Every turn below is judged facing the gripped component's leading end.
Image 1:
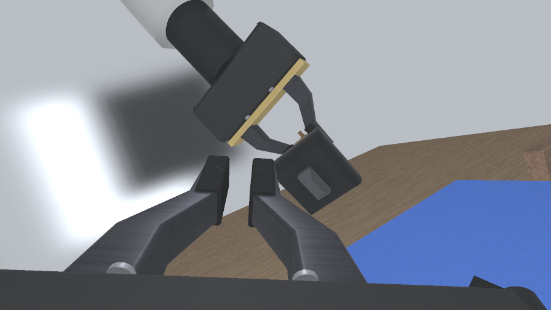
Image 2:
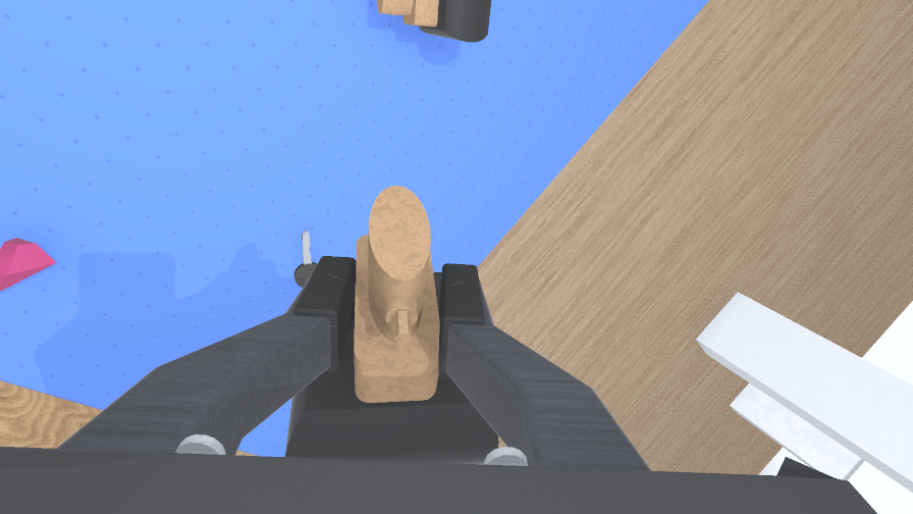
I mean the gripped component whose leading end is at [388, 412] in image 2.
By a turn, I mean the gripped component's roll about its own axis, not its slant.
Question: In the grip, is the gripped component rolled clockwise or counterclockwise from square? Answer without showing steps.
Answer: Clockwise
